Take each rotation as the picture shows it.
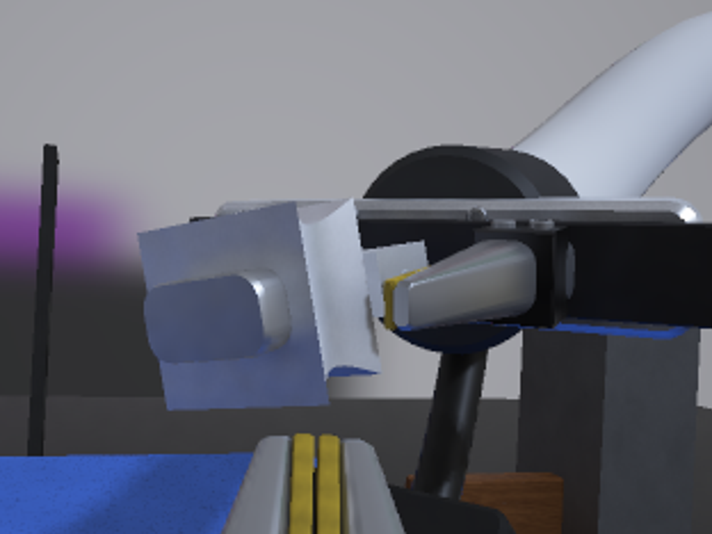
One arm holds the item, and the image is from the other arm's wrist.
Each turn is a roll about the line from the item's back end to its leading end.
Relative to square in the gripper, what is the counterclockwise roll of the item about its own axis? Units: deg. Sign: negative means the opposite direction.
10
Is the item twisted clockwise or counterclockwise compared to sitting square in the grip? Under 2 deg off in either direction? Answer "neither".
counterclockwise
